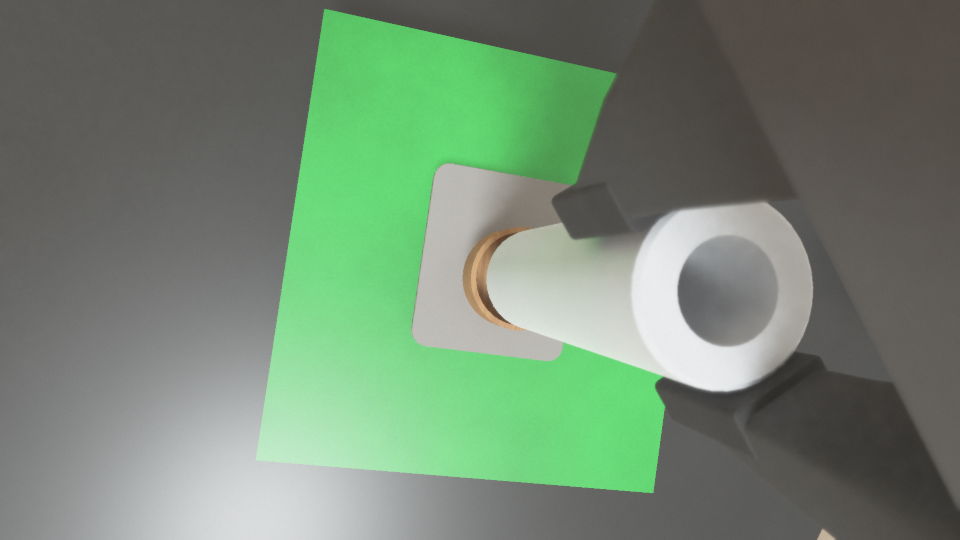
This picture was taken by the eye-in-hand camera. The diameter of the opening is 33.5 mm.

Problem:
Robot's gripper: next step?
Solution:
It's lined up and straight, so push it straight in.
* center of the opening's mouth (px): (521, 278)
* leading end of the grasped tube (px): (535, 279)
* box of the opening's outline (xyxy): [476, 232, 566, 325]
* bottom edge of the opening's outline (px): (519, 325)
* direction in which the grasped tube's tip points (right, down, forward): [-0.20, 0.00, 0.98]
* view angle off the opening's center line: 15°
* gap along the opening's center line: 16.7 mm
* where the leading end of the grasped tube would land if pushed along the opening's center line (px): (521, 278)
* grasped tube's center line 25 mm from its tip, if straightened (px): (559, 280)
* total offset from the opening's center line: 0.0 mm
